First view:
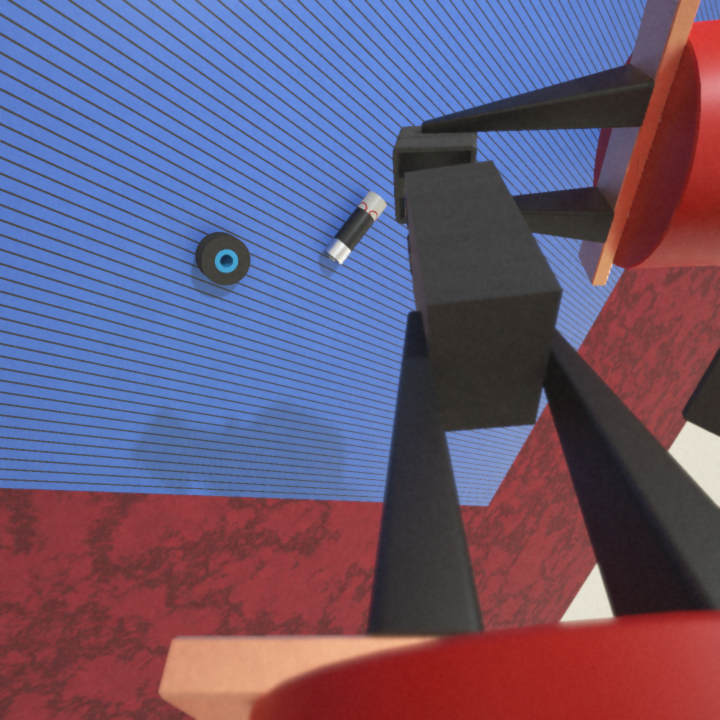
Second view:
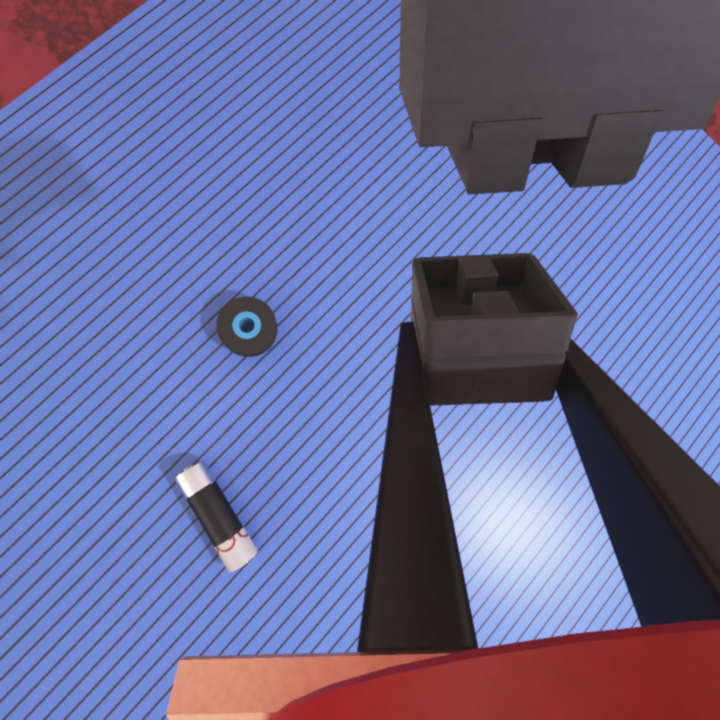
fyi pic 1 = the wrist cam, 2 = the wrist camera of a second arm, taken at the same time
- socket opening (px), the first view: (433, 187)
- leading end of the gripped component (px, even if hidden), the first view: (445, 219)
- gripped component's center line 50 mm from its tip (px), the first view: (471, 313)
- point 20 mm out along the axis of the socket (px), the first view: (429, 212)
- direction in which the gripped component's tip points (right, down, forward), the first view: [0.00, -0.70, 0.72]
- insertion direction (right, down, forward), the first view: [0.18, -0.70, 0.69]
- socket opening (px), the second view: (486, 282)
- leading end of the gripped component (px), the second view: (523, 155)
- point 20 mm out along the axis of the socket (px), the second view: (499, 189)
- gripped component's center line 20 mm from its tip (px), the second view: (555, 11)
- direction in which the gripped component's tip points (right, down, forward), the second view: [0.04, 0.67, 0.74]
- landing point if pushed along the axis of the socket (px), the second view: (500, 295)
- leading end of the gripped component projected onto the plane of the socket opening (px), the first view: (449, 183)

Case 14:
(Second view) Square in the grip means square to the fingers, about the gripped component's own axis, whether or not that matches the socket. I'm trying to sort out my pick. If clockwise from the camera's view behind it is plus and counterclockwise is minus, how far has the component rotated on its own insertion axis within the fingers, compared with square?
-7°

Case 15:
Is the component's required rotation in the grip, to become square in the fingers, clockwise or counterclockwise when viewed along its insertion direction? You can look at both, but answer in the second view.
Clockwise

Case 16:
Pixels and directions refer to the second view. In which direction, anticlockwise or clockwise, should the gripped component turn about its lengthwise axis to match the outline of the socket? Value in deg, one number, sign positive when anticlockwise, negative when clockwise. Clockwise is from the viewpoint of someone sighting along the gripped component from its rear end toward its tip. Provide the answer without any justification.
-2

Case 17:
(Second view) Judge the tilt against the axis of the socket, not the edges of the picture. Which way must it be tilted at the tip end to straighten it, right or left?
right

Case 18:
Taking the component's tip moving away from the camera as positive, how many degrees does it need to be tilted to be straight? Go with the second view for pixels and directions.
-10°

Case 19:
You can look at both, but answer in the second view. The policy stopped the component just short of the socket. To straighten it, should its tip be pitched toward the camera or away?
Its tip should be pitched toward the camera.

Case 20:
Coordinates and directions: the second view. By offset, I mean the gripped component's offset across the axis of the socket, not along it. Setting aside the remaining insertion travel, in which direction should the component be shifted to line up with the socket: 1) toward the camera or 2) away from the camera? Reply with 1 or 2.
2
